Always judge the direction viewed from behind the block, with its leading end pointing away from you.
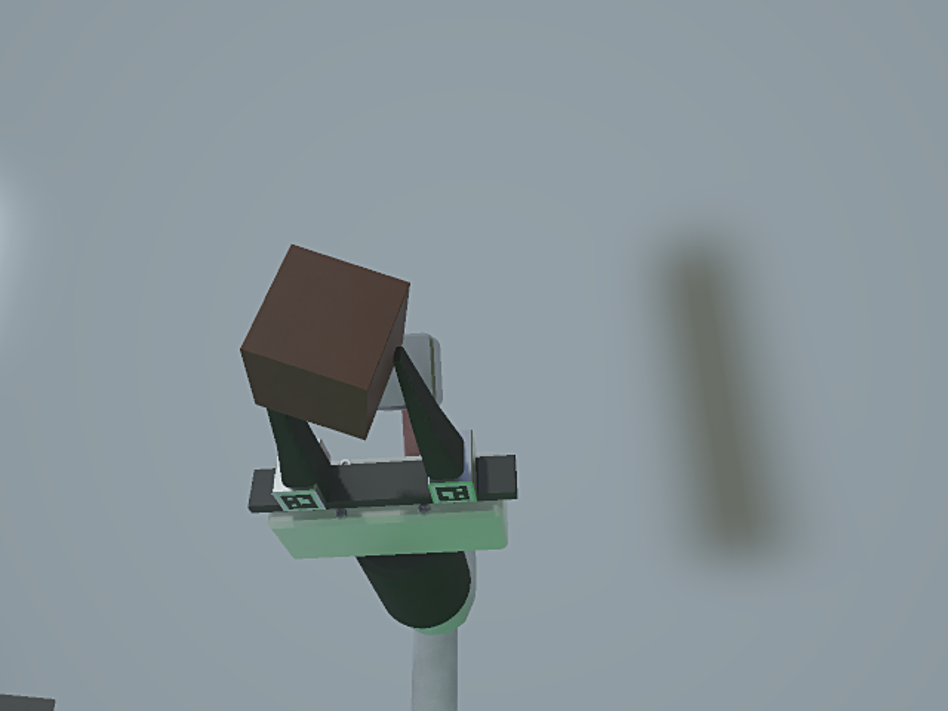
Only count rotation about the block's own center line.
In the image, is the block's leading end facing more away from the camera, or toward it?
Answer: toward
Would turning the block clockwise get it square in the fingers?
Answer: yes
